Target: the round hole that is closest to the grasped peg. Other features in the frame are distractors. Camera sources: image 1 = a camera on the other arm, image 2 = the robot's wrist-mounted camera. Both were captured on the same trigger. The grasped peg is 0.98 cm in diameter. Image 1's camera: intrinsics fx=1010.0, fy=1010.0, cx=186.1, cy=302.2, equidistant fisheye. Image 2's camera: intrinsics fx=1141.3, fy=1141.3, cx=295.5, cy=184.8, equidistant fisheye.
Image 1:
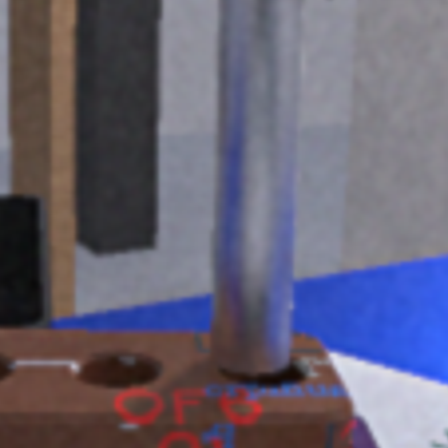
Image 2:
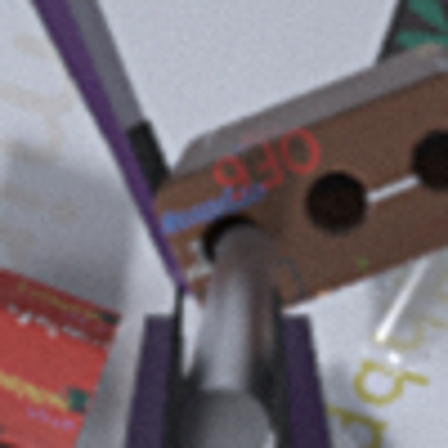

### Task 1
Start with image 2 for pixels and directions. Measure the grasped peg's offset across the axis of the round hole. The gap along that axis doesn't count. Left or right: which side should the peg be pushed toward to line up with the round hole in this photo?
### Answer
left
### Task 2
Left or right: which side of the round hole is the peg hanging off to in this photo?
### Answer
right
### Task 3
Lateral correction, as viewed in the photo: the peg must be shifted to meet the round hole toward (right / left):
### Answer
Left
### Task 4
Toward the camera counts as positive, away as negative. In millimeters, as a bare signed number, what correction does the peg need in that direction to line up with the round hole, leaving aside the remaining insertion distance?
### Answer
1
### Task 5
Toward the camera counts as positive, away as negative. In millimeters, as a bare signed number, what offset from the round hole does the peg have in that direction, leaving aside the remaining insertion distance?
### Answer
-1
